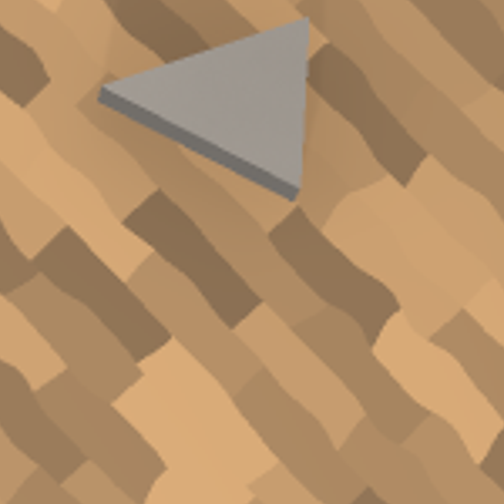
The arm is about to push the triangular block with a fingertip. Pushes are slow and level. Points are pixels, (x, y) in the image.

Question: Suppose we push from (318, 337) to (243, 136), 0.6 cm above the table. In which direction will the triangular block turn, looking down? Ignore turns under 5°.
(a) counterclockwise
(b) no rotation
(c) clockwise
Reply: a
